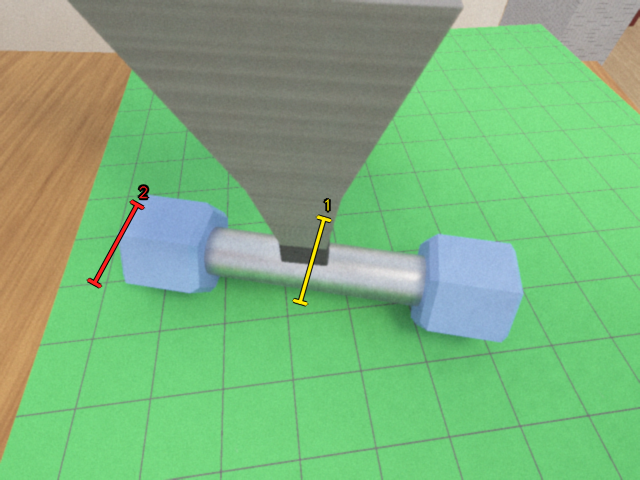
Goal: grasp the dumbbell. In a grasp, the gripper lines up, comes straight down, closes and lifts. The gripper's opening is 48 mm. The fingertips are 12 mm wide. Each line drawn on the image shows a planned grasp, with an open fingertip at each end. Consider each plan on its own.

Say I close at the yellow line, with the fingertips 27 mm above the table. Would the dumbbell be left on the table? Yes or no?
Yes

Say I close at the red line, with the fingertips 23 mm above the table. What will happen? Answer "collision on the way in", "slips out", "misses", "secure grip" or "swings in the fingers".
misses
